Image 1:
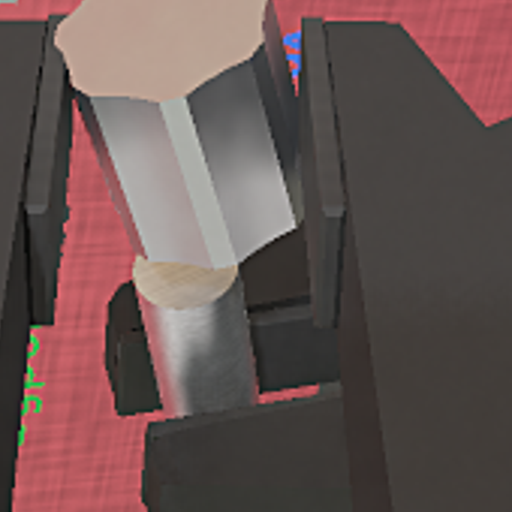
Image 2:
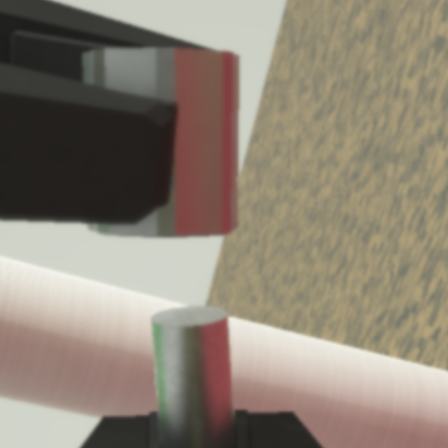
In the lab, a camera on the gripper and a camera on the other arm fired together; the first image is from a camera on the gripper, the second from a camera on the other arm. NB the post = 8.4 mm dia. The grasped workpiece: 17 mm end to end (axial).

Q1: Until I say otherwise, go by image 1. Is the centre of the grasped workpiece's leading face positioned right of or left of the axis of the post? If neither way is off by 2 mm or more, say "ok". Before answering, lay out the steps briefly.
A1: Leading end at (215, 193), post at (185, 267)
Gap along the axis ≈ 9.7 mm
Pushed straight on, it lands at (229, 275)
Its miss has a component of 41.6 px right
Scale that way ≈ 12.75 px/mm
Offset = 41.6 / 12.75 = 3.3 mm
Final answer: right
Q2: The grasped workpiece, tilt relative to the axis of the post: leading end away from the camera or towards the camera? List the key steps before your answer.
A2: If it were straight, the grasped workpiece would be seen about 42° from end-on
It's seen about 45° from end-on
Its rear end leans 45 - 42 = 3° away from the camera, so its leading end points towards the camera
Final answer: towards
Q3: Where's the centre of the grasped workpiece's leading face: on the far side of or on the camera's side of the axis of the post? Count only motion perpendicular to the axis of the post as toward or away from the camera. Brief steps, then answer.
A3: Image 1: leading end at (215, 193), post at (185, 267)
Image 2: leading end at (162, 231), post at (189, 315)
Let g be the gap along the axis, d the offset away from image 1's camera, and s the offset to the right in image 1
s ≈ 3.3 mm
In image 1 it looks 4.9 mm out along the axis: 0.64 g + 0.77 d - 0.01 s = 4.9
In image 2 it looks 8.7 mm out along the axis: 0.97 g - 0.04 d - 0.25 s = 8.7
Solving: g = 9.7 mm, d = -1.7 mm
Final answer: camera's side
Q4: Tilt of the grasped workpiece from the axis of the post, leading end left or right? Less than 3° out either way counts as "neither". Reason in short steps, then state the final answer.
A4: Leading end at (215, 193)
10 mm back along its center line: (185, 97)
If it were straight, that would be at (199, 100)
The difference has a component of 13.7 px left
At about 14.13 px/mm, that's 13.7 / 14.13 = 1.0 mm
Its rear end leans asin(1.0 / 10) = 6° that way, so its leading end points right
Final answer: right
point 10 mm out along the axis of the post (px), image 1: (169, 182)
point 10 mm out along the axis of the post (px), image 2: (183, 222)
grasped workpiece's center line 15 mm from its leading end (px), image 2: (162, 75)
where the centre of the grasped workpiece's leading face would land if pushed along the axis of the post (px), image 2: (169, 324)
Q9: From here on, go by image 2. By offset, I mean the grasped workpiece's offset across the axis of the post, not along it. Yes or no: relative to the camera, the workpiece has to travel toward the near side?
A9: No
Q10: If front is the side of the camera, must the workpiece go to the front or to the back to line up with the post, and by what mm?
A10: To the back, 3.0 mm.
